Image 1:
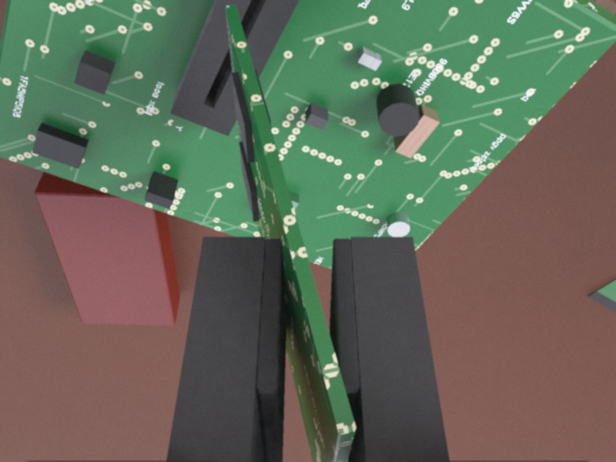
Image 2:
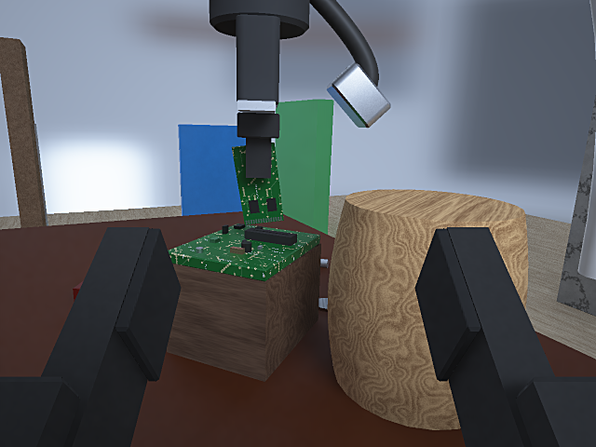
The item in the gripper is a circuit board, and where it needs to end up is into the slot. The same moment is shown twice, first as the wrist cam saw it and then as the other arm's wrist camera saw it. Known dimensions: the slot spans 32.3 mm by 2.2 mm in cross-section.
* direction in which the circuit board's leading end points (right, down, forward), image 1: [-0.23, -0.79, 0.57]
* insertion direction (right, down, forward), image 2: [-0.03, 0.97, 0.23]
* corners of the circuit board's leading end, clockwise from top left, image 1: [224, 5], [235, 3], [249, 153], [240, 154]
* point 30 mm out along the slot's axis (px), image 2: [271, 196]
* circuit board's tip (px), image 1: [238, 88]
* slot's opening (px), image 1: [241, 36]

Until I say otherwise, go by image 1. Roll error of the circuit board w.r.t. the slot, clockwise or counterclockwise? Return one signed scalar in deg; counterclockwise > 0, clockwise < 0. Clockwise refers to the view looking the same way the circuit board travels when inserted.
+27

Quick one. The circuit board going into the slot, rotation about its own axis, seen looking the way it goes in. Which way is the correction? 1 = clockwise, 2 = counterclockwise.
1
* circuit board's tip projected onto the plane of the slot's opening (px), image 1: [242, 62]
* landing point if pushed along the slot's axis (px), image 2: [264, 232]
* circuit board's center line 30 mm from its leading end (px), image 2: [259, 188]

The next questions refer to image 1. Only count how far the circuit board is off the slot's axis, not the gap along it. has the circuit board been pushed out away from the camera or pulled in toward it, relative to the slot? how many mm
pushed out away from the camera, 5 mm

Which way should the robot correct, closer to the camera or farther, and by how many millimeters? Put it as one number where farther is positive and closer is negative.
-5 mm
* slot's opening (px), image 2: [270, 232]
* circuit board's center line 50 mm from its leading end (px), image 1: [306, 357]
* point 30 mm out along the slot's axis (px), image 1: [225, 144]

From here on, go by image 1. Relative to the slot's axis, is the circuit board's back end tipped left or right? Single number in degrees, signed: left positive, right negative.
-15

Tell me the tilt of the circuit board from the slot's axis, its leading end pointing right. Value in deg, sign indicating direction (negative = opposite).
-15
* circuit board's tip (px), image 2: [264, 222]

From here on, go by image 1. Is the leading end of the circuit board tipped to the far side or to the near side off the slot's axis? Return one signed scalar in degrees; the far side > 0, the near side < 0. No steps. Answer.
-5

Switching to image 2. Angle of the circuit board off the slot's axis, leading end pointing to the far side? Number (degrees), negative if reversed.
+13

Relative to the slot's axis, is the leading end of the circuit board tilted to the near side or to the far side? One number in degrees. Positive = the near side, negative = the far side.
-13
